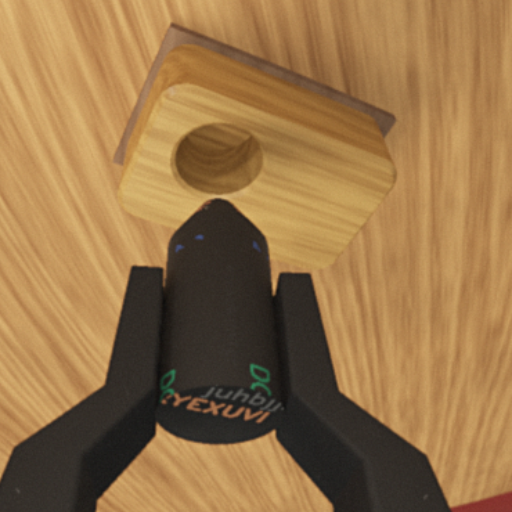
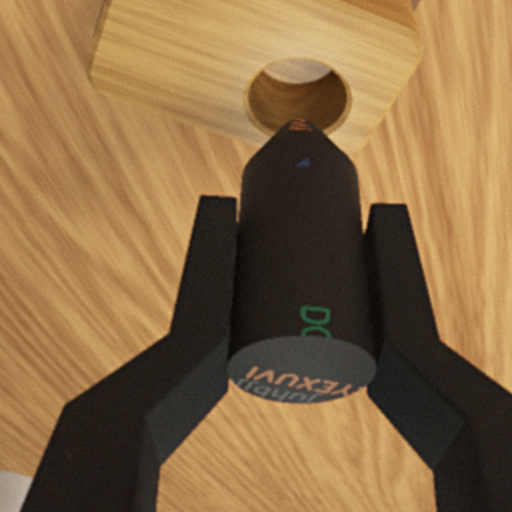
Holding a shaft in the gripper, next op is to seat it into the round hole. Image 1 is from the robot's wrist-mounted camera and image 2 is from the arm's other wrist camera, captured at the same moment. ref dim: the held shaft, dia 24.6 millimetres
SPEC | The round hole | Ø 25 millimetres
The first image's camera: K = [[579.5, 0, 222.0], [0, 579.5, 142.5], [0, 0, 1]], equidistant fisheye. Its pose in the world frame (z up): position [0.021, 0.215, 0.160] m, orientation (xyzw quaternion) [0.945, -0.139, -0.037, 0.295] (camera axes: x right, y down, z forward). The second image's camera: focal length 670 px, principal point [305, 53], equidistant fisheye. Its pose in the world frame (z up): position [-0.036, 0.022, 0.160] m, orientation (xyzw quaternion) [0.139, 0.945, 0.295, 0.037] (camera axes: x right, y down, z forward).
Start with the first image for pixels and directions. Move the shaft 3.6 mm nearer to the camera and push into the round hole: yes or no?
Yes. It's already straight, so go ahead.
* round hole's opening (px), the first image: [219, 163]
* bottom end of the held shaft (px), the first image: [217, 212]
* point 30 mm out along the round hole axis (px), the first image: [219, 238]
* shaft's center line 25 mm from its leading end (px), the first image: [218, 283]
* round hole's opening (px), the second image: [297, 102]
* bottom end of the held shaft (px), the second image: [299, 135]
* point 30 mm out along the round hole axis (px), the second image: [298, 189]
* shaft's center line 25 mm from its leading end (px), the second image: [300, 218]
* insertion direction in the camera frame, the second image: [-0.01, -0.57, 0.82]
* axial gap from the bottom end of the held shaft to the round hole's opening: 16.5 mm
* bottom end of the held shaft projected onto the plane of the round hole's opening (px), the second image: [299, 90]
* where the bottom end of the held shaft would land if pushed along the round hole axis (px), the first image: [217, 173]
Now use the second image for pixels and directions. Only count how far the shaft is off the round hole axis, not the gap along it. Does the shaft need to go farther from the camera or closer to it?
Farther from the camera, by 3.6 mm.
